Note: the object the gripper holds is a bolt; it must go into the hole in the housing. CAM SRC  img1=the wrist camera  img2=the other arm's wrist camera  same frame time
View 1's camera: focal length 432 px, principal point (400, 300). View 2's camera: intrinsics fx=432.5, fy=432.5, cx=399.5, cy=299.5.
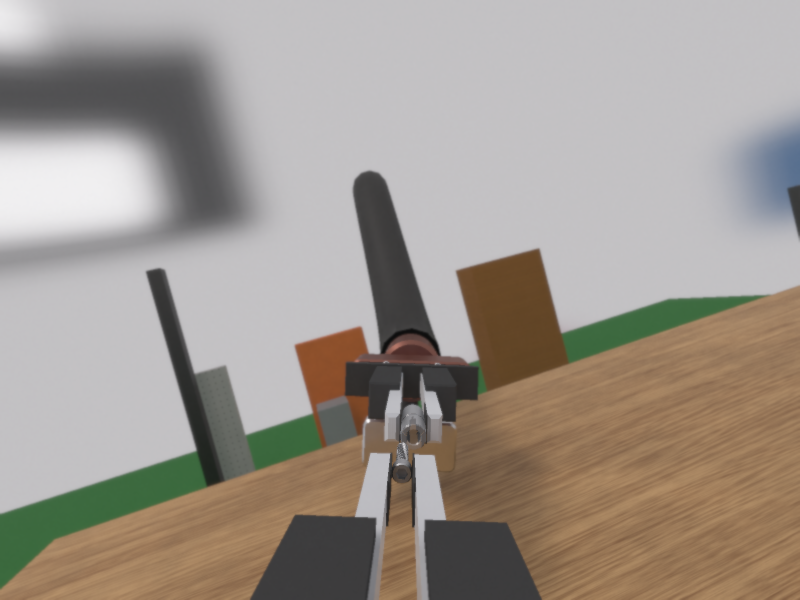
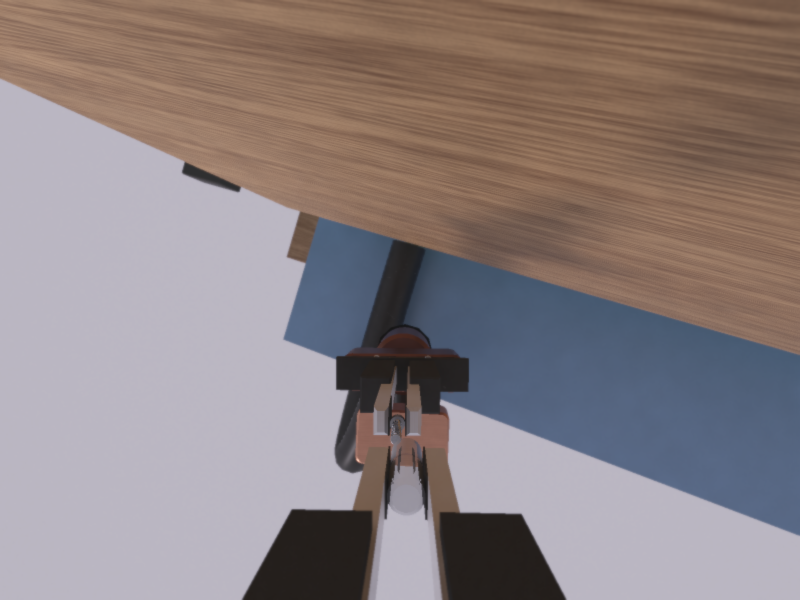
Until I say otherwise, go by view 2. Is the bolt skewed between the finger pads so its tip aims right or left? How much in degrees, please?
0°

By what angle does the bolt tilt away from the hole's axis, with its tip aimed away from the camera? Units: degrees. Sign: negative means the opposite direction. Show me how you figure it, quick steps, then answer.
Tip at (395, 439)
20 mm back along its center line: (397, 423)
If it were straight, that would be at (397, 423)
The difference has a component of 0.1 px toward the camera
At about 2.45 px/mm, that's 0.1 / 2.45 = 0.0 mm
Its tail end leans asin(0.0 / 20) = 0° that way
=> 0

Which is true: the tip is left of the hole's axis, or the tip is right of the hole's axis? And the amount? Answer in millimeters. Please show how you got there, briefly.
Tip at (395, 439), hole at (406, 452)
Gap along the axis ≈ 12.8 mm
Pushed straight in, it lands at (394, 452)
Its miss has a component of 12.0 px left
Scale that way ≈ 3.02 px/mm
Offset = 12.0 / 3.02 = 4.0 mm
=> left, 4.0 mm
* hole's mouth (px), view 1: (413, 437)
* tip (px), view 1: (402, 447)
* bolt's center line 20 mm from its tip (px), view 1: (401, 469)
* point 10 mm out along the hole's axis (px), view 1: (413, 445)
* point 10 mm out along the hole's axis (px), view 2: (406, 442)
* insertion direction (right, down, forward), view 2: [-0.02, 0.00, -1.00]
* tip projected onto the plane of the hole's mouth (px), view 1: (403, 436)

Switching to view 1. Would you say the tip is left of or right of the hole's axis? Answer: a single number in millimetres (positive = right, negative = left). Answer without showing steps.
-4.0

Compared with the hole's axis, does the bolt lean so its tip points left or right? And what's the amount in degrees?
0°
